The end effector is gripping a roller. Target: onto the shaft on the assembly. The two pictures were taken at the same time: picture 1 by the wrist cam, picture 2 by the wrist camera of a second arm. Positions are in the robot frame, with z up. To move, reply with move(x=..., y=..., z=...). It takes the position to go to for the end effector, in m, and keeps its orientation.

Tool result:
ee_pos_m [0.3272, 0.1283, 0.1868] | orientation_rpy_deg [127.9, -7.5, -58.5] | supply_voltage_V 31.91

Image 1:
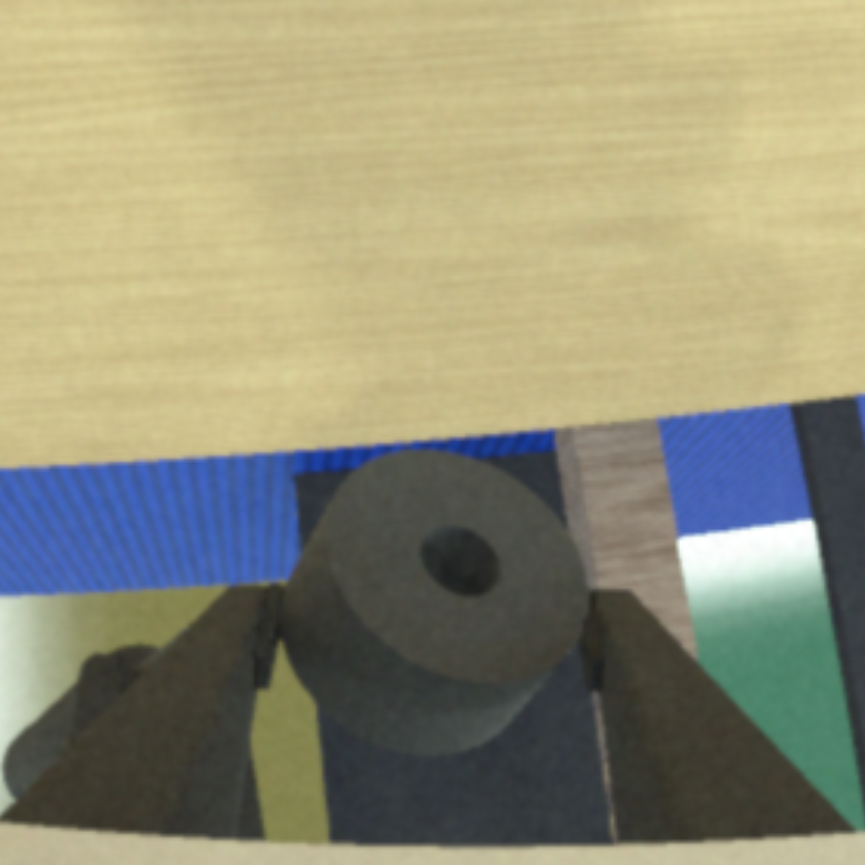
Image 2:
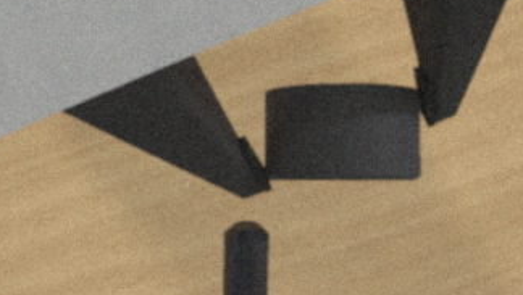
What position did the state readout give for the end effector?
[0.3272, 0.1283, 0.1868]
